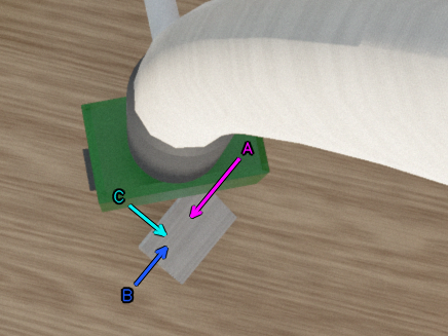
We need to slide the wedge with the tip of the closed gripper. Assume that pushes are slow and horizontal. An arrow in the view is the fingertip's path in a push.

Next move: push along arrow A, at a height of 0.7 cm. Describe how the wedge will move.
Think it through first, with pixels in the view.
The push goes from [238, 159] to [192, 216].
In the view, it goes mostly down.
The center of mass is at [182, 226].
The push's line passes through the center of mass.
Pushing down, through the center of mass, slides it with almost no turn.
Answer: It slides along with almost no turn.
